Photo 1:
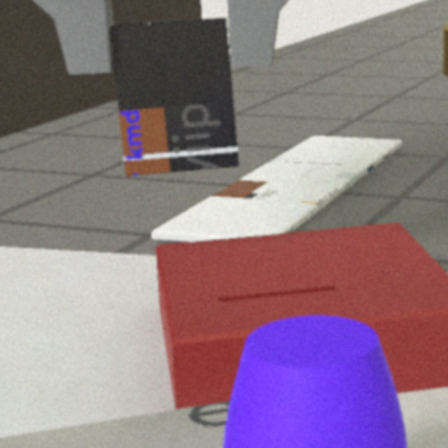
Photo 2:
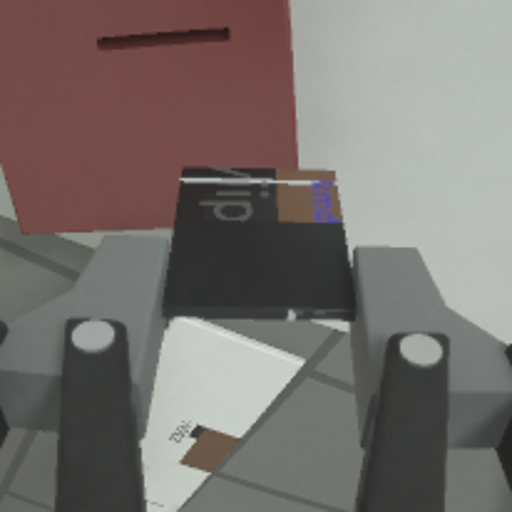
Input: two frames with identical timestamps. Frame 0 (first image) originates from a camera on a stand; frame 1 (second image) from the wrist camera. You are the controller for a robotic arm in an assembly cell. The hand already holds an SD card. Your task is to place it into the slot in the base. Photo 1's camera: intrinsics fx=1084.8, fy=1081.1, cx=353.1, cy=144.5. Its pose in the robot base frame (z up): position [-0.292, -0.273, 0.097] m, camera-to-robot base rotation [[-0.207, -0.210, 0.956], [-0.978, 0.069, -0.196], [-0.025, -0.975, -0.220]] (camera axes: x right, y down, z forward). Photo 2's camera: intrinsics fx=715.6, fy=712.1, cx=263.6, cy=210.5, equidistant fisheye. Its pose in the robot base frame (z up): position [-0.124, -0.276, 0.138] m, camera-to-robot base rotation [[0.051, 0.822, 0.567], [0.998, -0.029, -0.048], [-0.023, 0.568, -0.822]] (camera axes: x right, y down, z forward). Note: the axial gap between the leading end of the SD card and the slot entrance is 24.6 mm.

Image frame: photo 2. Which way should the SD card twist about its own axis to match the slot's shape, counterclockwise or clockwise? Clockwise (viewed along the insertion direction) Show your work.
Across its leading end, its midline runs from (183, 171) to (334, 175)
Matched to the slot, that would run from (183, 178) to (334, 168)
So it's rolled about 6° clockwise
Answer: counterclockwise
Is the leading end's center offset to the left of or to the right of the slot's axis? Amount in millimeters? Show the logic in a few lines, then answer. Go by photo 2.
Leading end at (258, 173), slot at (162, 39)
Gap along the axis ≈ 24.6 mm
Pushed straight in, it lands at (262, 105)
Its miss has a component of 112.2 px right
Scale that way ≈ 5.43 px/mm
Offset = 112.2 / 5.43 = 20.7 mm
Answer: 20.7 mm right
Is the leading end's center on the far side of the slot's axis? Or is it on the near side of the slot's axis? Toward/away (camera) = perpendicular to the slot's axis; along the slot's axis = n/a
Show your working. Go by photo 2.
Photo 2: leading end at (258, 173), slot at (162, 39)
Photo 1: leading end at (182, 170), slot at (277, 293)
Let g be the gap along the axis, d the offset away from photo 2's camera, and s the offset to the right in photo 2
s ≈ 20.7 mm
In photo 2 it looks 13.7 mm out along the axis: 0.39 g + 0.9 d - 0.19 s = 13.7
In photo 1 it looks 27.2 mm out along the axis: 0.94 g + 0.34 d + 0.05 s = 27.2
Solving: g = 24.6 mm, d = 8.9 mm
Answer: far side
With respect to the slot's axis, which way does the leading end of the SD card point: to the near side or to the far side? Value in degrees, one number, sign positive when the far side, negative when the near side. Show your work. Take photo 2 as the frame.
Leading end at (258, 173)
30 mm back along its center line: (259, 303)
If it were straight, that would be at (251, 299)
The difference has a component of 3.0 px to the far side
At about 6.01 px/mm, that's 3.0 / 6.01 = 0.5 mm
Its back end leans asin(0.5 / 30) = 1° that way, so its leading end points to the near side
Answer: -1
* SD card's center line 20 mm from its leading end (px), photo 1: (174, 78)
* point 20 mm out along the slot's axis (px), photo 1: (273, 202)
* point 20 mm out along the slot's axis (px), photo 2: (143, 84)
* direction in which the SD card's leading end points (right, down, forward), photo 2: [-0.01, -0.59, 0.81]
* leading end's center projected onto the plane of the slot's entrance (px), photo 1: (189, 279)
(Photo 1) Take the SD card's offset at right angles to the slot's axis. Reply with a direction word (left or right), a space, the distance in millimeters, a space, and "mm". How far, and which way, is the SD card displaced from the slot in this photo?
left 18.5 mm
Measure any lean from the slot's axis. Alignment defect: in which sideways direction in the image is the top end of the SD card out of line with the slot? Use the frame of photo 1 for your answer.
Left
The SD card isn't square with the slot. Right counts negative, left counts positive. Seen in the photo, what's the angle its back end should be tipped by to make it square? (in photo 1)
-2°
